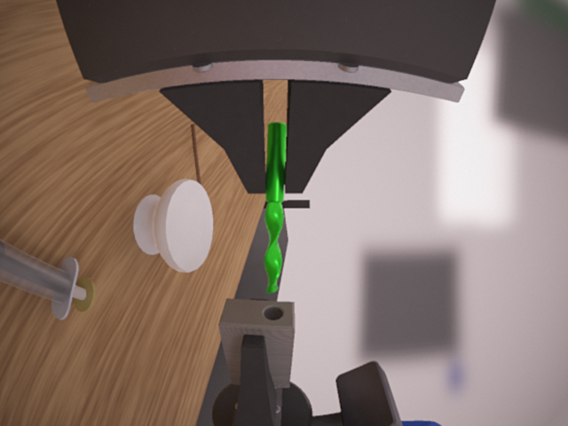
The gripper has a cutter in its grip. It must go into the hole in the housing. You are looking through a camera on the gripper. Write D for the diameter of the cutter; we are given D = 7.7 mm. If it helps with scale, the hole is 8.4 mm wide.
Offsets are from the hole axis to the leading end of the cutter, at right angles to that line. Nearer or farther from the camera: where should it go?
nearer
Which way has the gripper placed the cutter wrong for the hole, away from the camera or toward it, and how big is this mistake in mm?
Away from the camera, 9 mm.
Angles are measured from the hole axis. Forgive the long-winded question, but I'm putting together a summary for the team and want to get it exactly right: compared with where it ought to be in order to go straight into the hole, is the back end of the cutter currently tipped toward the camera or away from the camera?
Away
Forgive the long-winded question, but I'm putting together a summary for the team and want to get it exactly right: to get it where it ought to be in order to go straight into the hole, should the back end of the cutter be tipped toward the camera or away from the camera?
Toward
